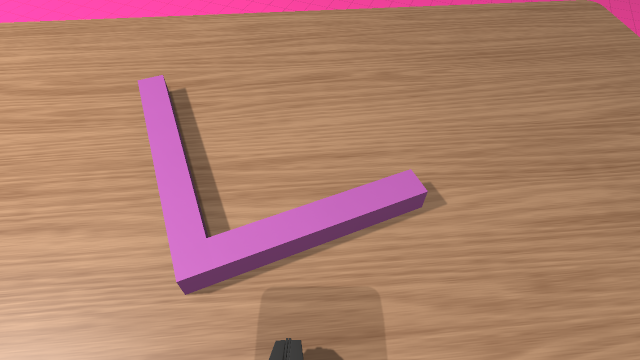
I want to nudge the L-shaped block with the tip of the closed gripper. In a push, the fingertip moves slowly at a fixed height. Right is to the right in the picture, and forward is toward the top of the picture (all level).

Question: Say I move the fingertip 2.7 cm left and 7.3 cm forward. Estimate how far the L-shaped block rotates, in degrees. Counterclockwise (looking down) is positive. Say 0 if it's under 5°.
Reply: 0

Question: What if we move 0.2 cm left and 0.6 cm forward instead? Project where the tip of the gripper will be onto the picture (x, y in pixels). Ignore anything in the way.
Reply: [284, 335]

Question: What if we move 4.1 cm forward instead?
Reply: [293, 253]

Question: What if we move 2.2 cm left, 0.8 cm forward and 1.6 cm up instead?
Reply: [225, 314]
